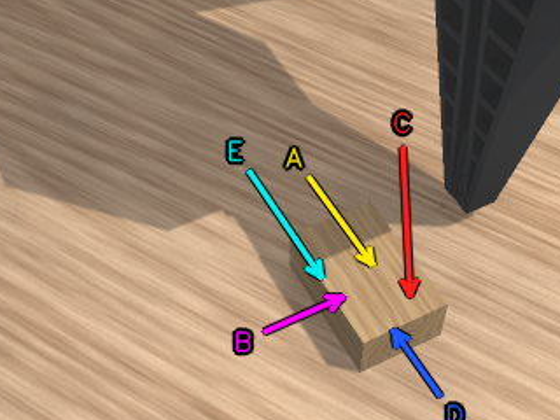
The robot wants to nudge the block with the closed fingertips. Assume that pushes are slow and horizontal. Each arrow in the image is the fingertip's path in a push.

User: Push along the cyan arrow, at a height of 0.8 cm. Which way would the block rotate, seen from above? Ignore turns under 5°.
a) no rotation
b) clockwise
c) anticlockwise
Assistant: c
